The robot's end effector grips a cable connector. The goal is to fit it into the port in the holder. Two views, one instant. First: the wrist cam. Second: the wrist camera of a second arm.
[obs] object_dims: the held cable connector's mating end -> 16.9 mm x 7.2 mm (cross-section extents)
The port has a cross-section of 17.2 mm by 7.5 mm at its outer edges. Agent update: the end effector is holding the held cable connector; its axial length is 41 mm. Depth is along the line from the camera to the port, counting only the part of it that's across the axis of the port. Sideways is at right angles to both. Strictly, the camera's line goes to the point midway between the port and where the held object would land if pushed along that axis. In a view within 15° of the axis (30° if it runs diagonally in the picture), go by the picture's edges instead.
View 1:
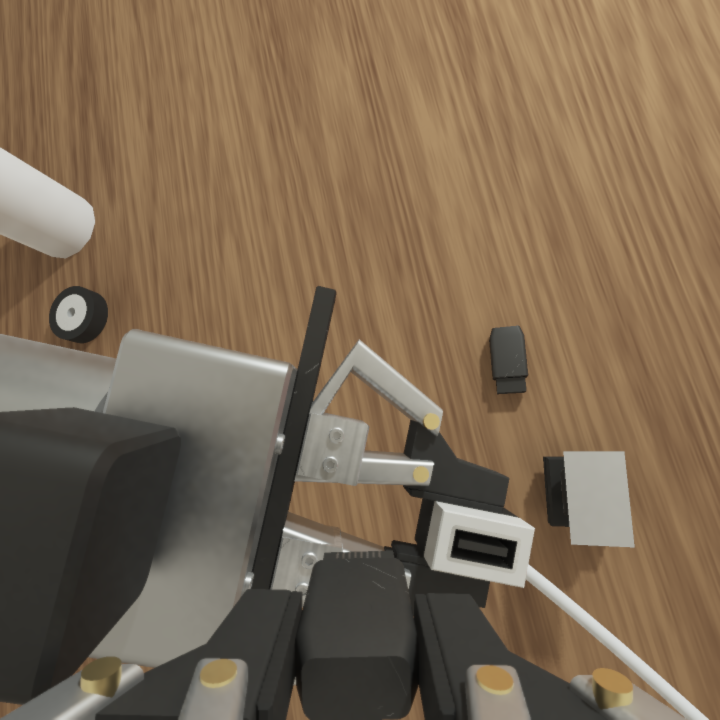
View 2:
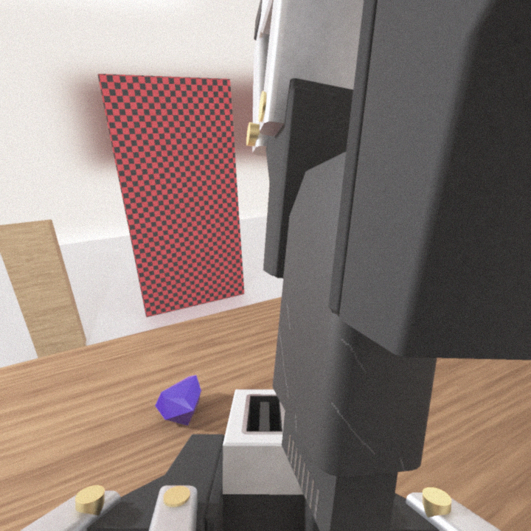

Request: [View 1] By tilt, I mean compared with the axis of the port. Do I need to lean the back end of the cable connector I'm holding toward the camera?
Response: Yes.

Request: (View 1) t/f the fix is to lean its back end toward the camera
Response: true

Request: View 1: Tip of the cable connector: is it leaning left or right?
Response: Right.

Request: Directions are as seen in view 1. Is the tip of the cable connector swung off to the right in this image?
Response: Yes.

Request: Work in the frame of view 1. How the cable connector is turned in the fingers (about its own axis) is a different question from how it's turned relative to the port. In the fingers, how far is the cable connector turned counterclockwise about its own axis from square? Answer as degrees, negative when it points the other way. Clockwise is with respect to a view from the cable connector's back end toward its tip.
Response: 2.9

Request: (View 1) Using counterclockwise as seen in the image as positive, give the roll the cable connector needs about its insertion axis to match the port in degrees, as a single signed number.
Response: -13.9

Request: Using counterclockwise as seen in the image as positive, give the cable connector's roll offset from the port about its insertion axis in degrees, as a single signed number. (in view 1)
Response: 13.9
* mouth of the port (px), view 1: (484, 549)
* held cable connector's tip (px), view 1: (359, 565)
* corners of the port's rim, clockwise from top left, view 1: (455, 528), (517, 541), (512, 569), (450, 557)
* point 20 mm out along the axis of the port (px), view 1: (514, 581)
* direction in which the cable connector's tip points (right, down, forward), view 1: [0.00, -0.01, 1.00]
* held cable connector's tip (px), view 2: (325, 485)
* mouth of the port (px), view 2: (264, 411)
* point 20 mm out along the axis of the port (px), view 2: (265, 326)
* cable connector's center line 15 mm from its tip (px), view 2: (339, 375)
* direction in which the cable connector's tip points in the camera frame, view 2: [-0.10, 0.99, 0.10]
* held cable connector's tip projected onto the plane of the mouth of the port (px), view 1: (357, 556)
